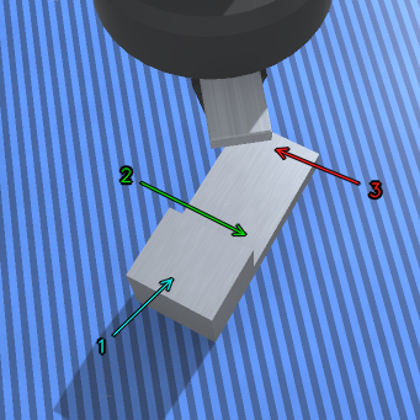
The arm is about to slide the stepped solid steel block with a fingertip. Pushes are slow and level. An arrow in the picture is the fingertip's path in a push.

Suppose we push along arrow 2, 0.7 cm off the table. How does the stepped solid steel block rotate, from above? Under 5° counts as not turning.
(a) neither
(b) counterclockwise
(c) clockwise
c

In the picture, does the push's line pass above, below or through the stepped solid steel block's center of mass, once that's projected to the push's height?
Above it

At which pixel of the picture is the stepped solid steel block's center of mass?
(216, 241)

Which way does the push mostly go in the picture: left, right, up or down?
right

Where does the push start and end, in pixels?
From (141, 182) to (244, 234)
